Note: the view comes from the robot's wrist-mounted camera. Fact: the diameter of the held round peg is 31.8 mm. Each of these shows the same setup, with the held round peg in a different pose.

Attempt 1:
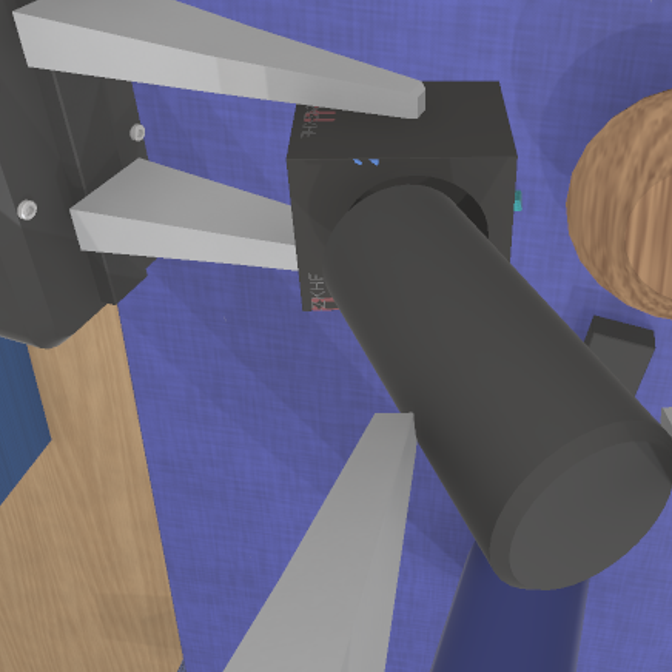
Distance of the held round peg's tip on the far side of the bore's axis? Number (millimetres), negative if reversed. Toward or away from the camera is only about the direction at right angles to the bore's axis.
-2.7
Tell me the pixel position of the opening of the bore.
[415, 237]

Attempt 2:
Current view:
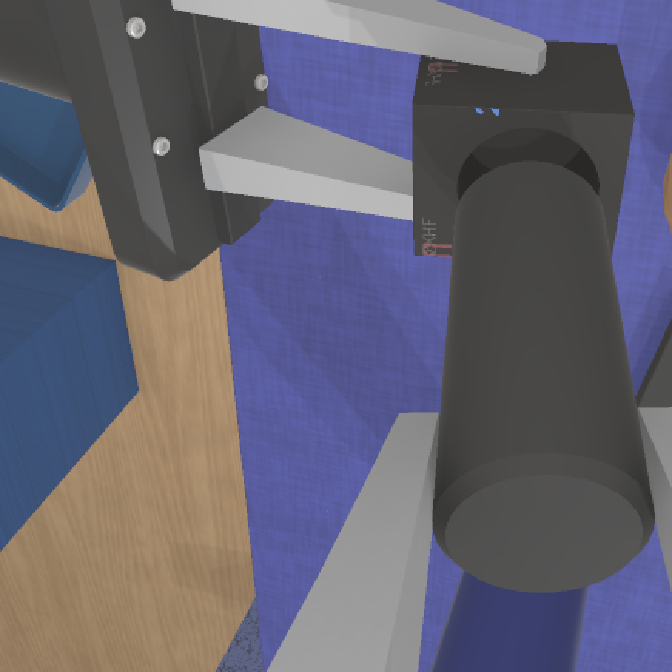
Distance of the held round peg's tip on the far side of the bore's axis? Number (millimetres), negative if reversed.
-0.1
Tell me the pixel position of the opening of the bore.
[528, 190]

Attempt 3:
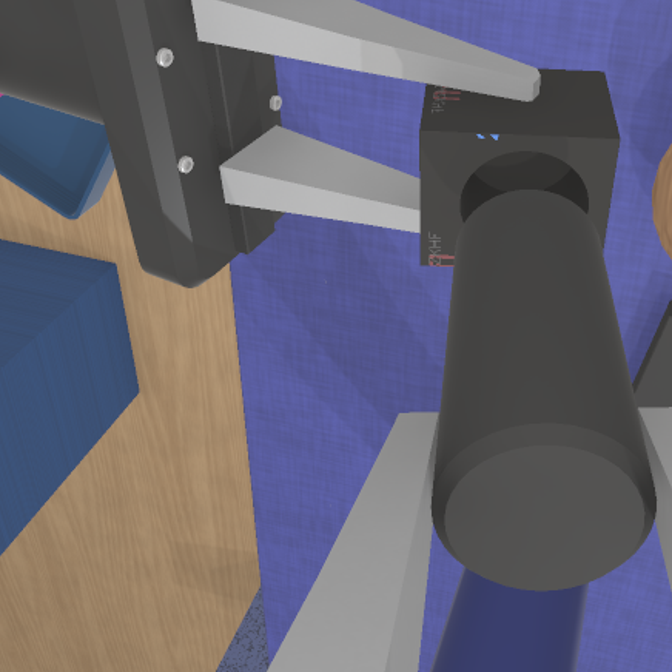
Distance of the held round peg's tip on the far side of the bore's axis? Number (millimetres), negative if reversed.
-6.1
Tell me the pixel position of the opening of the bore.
[524, 206]

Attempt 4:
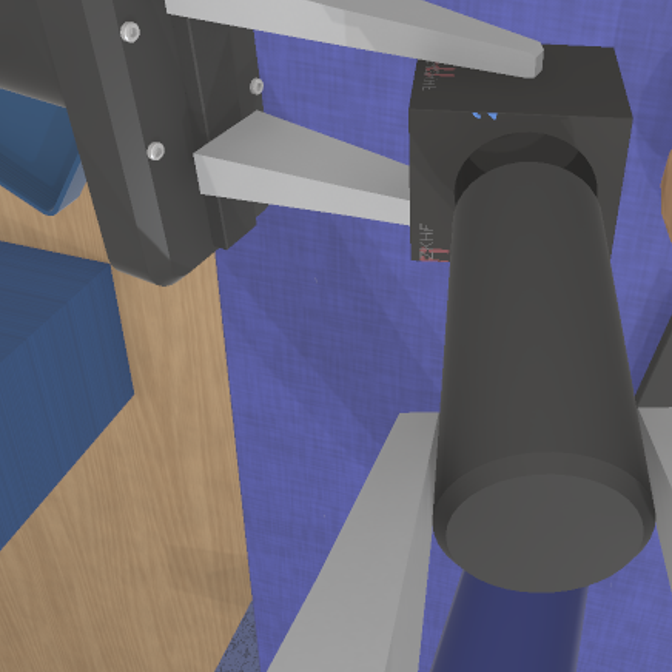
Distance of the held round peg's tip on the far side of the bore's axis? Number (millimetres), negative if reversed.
0.0
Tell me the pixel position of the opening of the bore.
[525, 194]

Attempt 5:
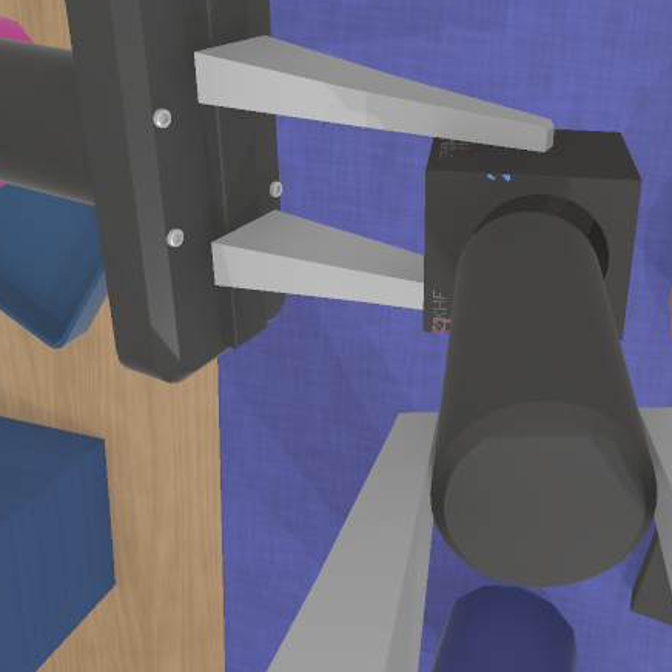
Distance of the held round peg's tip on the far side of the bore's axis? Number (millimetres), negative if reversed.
1.2
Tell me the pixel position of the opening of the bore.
[538, 260]

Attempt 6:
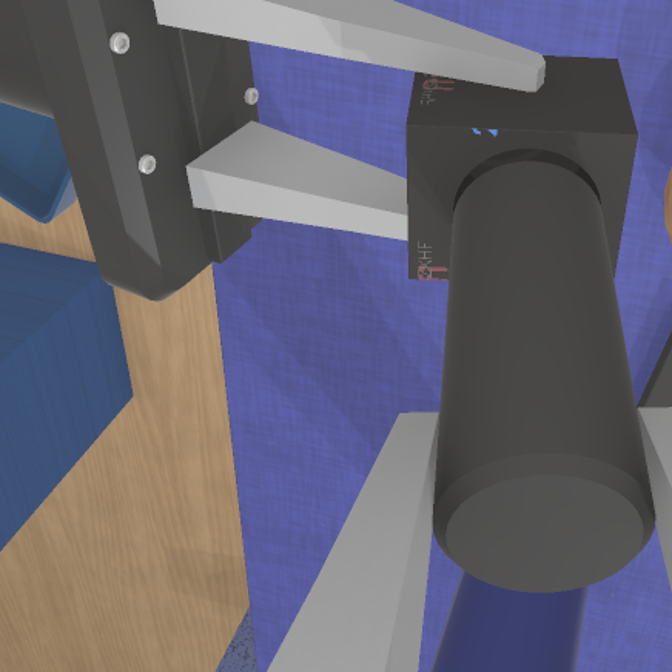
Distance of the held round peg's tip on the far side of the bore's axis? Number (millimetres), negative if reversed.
0.0
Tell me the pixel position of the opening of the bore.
[527, 212]
